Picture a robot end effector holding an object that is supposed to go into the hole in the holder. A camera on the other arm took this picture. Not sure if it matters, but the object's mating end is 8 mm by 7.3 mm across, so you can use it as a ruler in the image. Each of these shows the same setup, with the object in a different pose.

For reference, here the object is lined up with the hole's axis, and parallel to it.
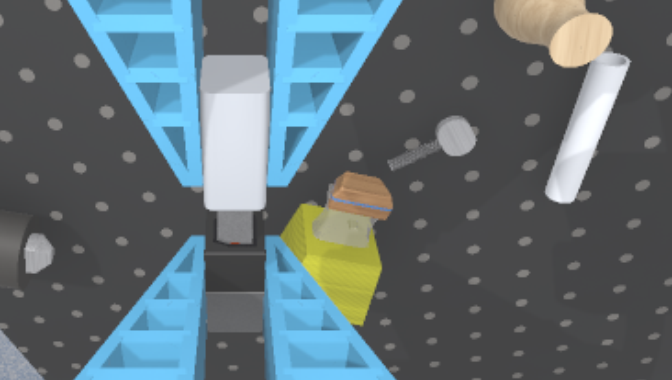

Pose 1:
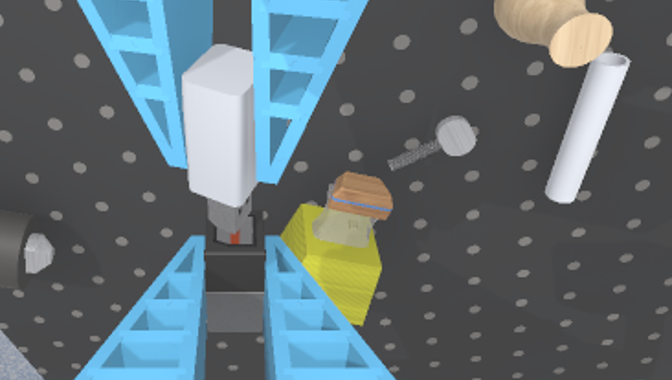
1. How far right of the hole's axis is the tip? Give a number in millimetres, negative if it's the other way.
-1.3

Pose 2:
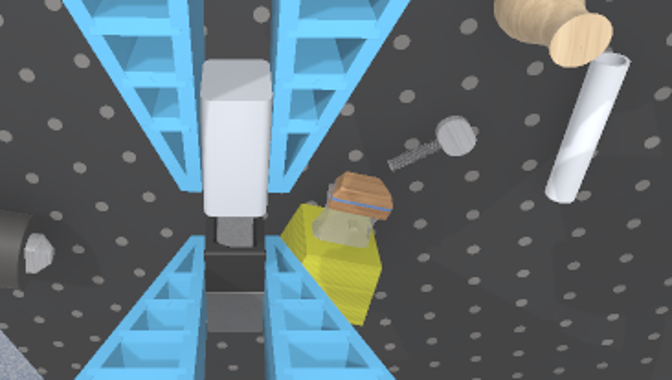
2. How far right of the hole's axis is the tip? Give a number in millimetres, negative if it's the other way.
0.0

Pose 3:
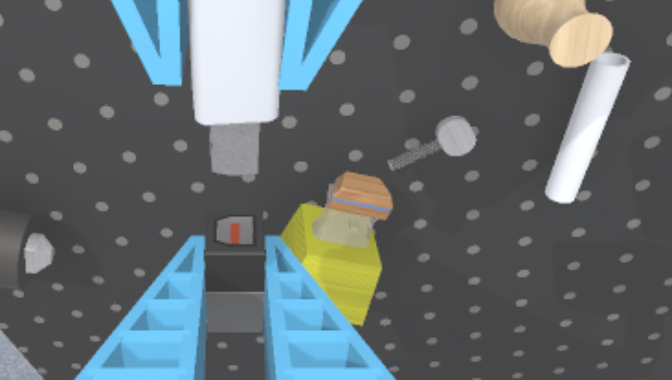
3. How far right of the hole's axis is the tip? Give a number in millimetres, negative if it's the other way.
-0.4

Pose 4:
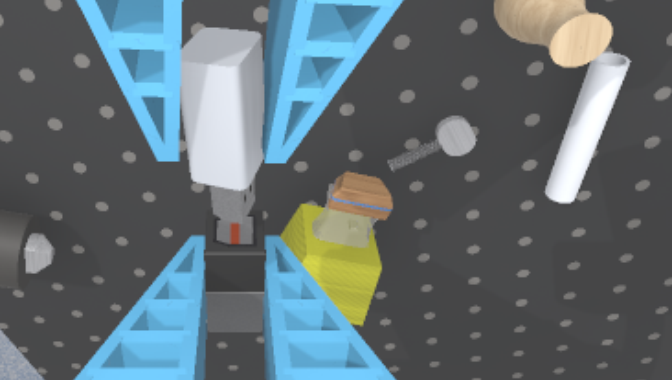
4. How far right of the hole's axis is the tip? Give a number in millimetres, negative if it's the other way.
-0.3

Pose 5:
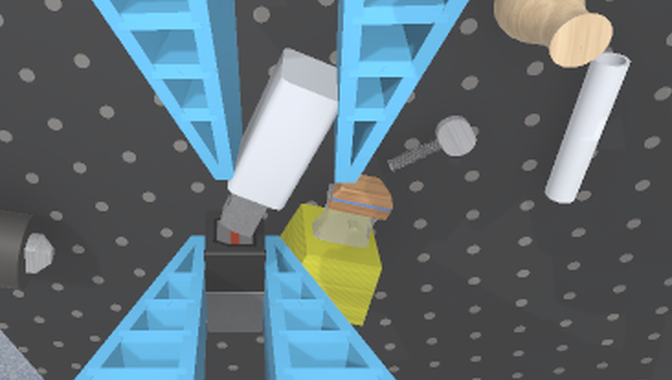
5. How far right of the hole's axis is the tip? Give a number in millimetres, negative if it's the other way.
0.4

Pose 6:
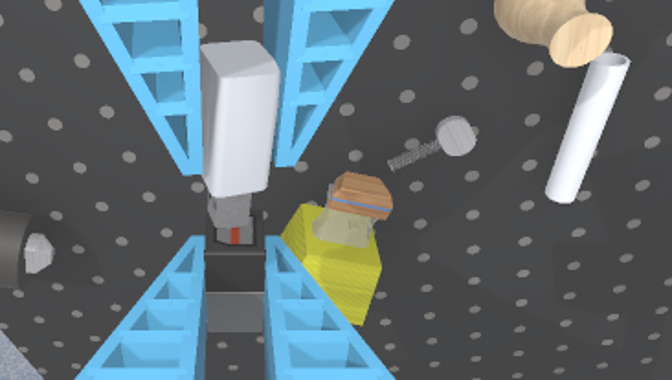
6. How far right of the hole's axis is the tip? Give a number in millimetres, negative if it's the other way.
-1.8

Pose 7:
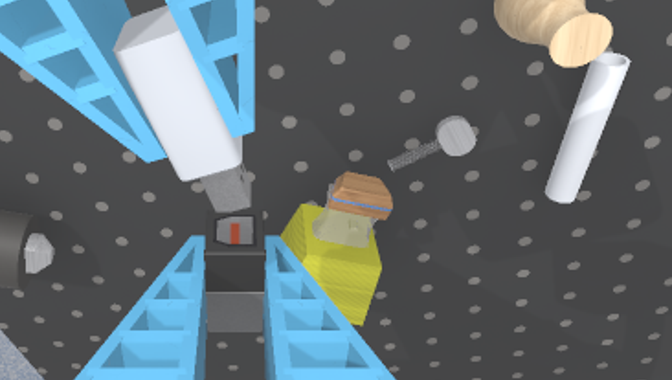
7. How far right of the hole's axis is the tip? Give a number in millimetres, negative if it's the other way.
-0.2
